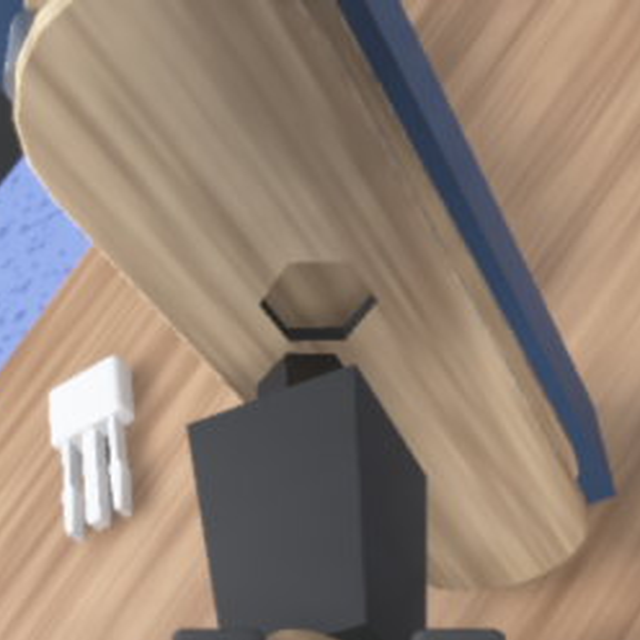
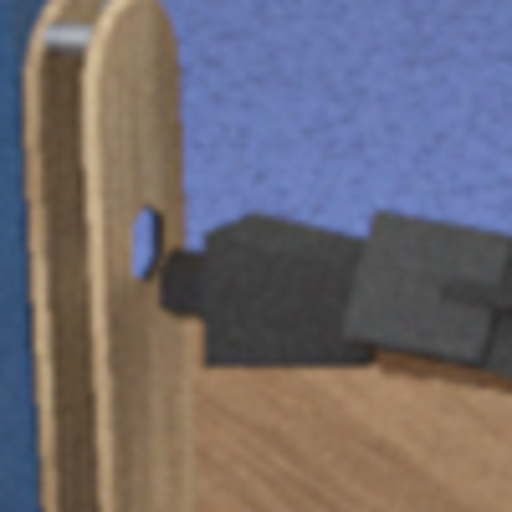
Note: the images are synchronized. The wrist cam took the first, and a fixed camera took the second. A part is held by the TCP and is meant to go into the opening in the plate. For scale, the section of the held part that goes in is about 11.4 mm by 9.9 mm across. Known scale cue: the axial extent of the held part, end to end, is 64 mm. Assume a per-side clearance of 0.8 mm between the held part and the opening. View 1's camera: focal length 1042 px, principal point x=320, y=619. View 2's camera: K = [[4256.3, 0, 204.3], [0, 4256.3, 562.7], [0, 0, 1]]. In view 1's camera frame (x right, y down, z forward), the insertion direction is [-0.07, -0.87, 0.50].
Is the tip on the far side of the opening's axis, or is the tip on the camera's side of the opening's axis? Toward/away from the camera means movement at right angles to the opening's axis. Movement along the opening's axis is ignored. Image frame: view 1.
far side
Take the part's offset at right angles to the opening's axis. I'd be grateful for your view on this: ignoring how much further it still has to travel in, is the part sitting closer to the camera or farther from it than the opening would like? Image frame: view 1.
farther
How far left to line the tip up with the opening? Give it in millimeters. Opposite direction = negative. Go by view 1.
-2.0
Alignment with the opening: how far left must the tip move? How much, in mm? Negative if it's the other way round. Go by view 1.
-2.0
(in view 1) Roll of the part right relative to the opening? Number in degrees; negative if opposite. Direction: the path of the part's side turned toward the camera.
3.9
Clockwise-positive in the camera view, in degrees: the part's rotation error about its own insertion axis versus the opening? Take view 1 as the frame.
3.9°
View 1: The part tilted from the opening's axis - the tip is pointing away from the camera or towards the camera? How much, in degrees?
towards, 1.3°
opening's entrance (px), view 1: x=318, y=303
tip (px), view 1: x=307, y=382
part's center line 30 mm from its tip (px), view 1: x=324, y=613
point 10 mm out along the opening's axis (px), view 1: x=324, y=370
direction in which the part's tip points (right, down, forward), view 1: [-0.06, -0.88, 0.48]
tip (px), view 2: x=171, y=282
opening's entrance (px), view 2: x=148, y=243
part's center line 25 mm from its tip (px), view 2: x=316, y=299
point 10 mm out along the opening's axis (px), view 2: x=205, y=248
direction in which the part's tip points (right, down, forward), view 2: [-0.90, -0.13, 0.41]
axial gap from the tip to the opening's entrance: 5.9 mm
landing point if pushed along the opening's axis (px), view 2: x=137, y=279
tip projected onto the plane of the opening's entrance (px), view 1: x=304, y=343
